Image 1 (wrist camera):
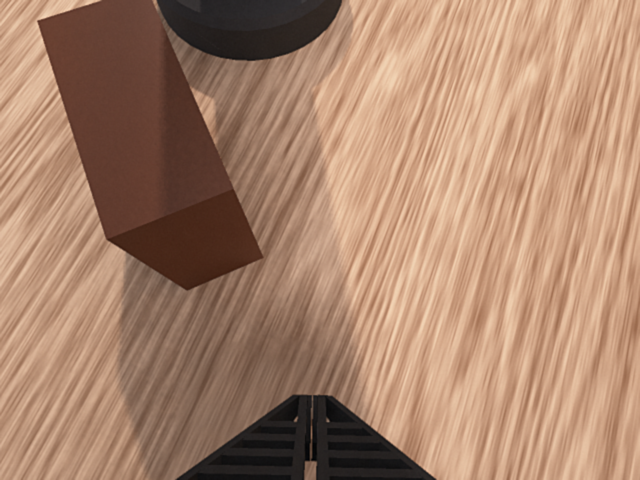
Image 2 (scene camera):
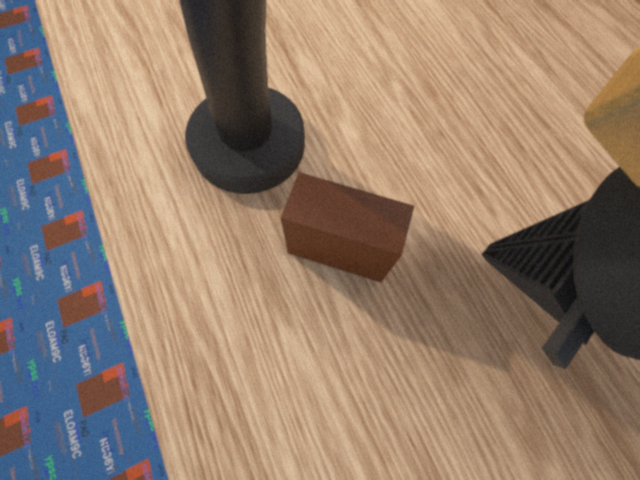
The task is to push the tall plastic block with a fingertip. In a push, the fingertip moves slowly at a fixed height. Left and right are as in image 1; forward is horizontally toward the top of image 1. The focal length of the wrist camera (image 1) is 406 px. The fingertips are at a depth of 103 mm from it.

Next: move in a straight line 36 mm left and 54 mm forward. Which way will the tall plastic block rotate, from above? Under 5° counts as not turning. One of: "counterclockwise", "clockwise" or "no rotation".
no rotation
